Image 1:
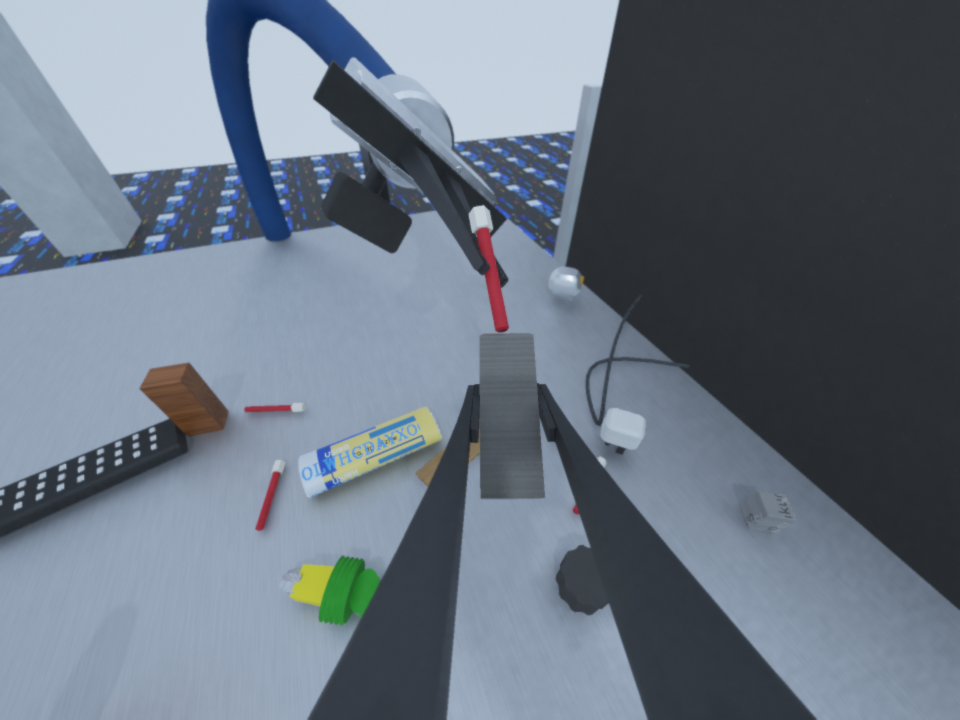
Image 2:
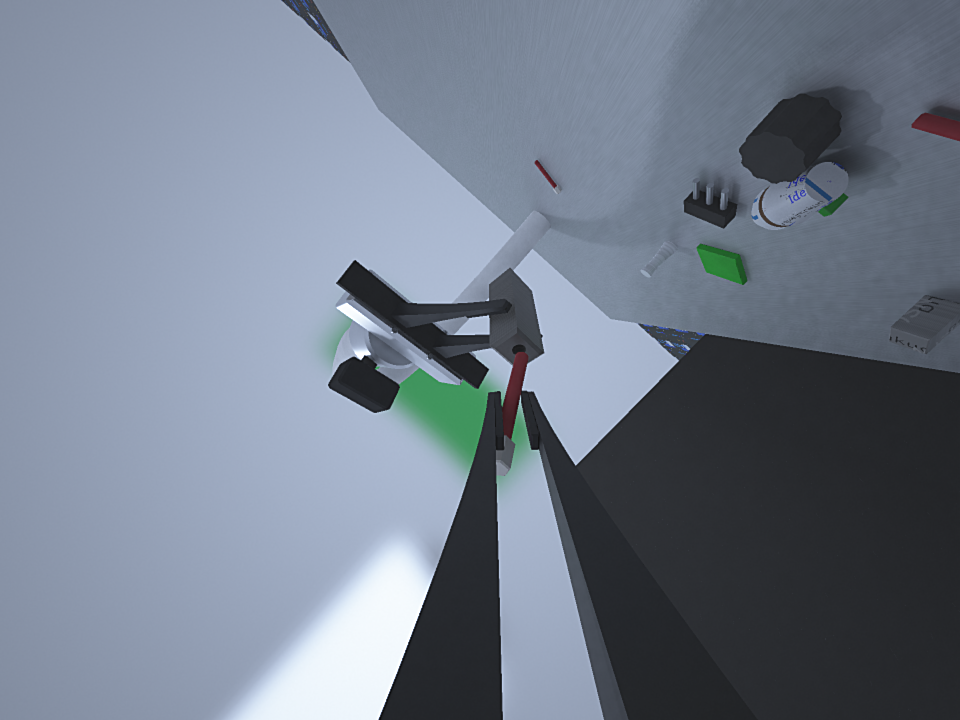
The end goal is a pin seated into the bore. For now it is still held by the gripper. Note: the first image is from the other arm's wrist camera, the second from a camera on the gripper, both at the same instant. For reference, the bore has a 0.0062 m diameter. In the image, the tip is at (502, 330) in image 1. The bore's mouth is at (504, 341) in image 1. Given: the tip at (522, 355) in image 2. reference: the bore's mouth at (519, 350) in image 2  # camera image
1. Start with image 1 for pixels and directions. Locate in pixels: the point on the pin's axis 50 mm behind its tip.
(481, 223)

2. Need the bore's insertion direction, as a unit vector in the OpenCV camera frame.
[0.01, 0.92, -0.39]

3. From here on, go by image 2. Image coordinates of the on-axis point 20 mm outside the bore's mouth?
(522, 381)

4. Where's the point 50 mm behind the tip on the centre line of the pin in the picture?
(499, 452)

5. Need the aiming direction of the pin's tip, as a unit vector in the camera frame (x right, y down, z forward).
[0.23, -0.63, 0.74]

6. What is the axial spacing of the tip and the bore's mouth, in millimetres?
5.7 mm

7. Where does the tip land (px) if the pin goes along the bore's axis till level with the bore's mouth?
(521, 347)

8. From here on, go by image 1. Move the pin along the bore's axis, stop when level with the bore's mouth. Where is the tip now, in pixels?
(502, 343)

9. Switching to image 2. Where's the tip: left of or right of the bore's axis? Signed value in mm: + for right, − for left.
1.1

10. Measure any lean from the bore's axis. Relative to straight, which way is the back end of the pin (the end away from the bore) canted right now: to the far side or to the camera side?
Camera side

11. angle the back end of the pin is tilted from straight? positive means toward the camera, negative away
+2.8°

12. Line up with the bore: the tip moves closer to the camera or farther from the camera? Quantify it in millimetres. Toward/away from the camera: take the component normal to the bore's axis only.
Farther, 1.3 mm

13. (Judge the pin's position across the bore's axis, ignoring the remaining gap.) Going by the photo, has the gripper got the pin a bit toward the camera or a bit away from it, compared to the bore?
A bit toward the camera, 1.3 mm.

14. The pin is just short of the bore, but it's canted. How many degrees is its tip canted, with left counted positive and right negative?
-12.7°

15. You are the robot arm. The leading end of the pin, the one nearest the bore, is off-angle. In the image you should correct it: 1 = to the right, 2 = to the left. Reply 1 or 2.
2

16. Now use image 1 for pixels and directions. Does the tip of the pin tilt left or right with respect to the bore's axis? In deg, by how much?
Right, 8.8°

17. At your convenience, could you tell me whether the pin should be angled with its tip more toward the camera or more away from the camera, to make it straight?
Toward

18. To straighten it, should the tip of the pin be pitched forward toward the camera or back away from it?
The tip should be pitched forward toward the camera.
